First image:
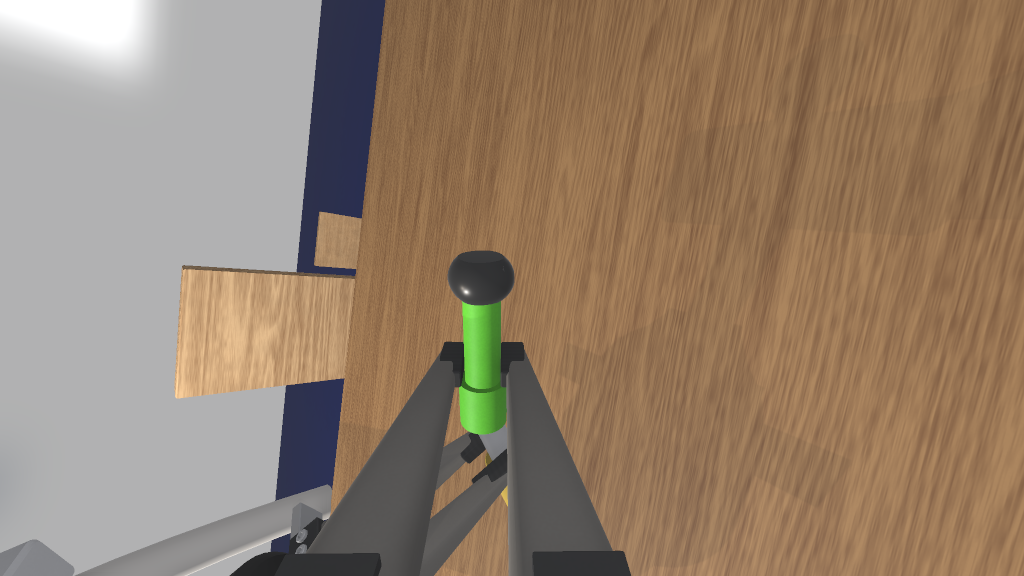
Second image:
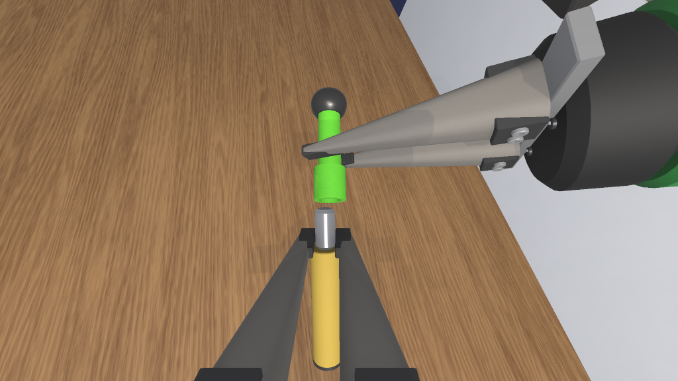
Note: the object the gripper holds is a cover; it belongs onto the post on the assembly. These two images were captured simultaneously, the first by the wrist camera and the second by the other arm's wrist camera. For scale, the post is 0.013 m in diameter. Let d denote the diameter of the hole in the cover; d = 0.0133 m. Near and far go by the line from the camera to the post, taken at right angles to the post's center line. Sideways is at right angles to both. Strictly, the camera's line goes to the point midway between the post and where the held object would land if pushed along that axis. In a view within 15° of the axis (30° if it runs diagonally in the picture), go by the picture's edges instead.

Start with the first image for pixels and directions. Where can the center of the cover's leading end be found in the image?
(483, 418)
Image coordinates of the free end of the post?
(487, 419)
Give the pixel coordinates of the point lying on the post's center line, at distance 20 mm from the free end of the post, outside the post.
(472, 389)
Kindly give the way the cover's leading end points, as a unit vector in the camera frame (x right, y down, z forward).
[-0.01, 0.93, 0.36]
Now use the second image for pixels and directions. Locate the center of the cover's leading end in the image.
(330, 200)
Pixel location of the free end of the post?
(324, 208)
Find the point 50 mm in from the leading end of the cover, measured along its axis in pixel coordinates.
(329, 127)
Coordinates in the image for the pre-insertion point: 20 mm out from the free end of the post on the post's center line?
(324, 177)
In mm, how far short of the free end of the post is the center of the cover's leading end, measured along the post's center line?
5.4 mm
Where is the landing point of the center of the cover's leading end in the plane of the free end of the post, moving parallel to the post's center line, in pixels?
(330, 208)
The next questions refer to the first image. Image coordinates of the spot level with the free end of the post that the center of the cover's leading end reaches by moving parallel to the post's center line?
(487, 426)
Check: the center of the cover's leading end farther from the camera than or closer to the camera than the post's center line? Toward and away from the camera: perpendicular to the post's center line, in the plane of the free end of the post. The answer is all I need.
closer
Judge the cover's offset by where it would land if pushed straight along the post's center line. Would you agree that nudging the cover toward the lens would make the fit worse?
Yes
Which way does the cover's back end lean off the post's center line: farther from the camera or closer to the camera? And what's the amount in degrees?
farther, 1°
